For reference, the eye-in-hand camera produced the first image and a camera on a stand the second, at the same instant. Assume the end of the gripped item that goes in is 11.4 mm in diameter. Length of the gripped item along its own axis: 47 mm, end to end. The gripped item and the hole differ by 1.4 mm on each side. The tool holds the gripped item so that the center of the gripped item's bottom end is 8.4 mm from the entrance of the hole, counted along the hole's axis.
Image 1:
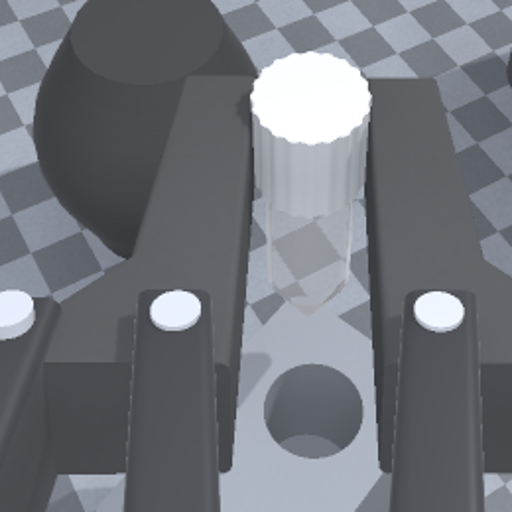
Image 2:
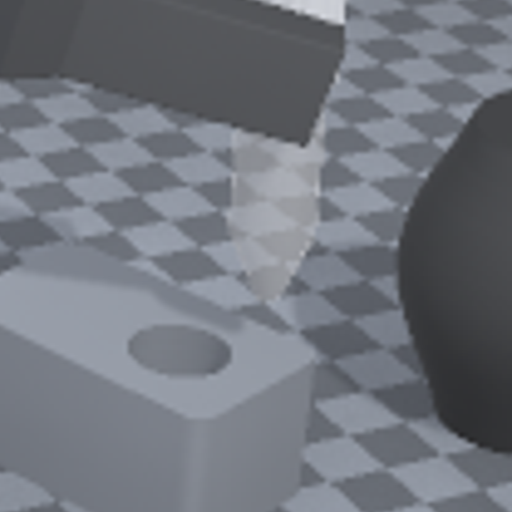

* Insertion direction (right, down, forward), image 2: [-0.02, 0.87, 0.49]
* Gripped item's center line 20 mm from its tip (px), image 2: (277, 163)
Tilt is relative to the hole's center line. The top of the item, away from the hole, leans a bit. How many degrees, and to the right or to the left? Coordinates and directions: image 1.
2° to the left
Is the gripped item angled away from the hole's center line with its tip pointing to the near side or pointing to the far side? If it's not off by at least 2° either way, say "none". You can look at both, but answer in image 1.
Far side
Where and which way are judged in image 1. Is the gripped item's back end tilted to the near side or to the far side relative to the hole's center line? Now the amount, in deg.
Near side, 3°
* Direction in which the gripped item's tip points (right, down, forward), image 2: [0.02, 0.89, 0.45]
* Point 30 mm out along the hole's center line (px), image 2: (201, 153)
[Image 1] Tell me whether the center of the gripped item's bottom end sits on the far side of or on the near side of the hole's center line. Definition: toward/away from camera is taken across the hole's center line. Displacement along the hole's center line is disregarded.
Far side
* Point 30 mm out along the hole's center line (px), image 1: (325, 286)
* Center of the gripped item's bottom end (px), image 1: (307, 307)
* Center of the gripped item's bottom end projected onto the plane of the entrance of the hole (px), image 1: (305, 340)
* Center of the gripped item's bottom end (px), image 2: (267, 298)
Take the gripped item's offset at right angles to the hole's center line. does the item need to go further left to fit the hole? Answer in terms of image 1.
no
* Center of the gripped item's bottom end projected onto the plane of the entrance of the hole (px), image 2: (260, 352)
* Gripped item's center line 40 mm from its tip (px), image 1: (310, 133)
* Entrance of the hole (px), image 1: (313, 409)
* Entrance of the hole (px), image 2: (179, 350)
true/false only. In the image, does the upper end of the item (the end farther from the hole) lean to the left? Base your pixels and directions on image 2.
true
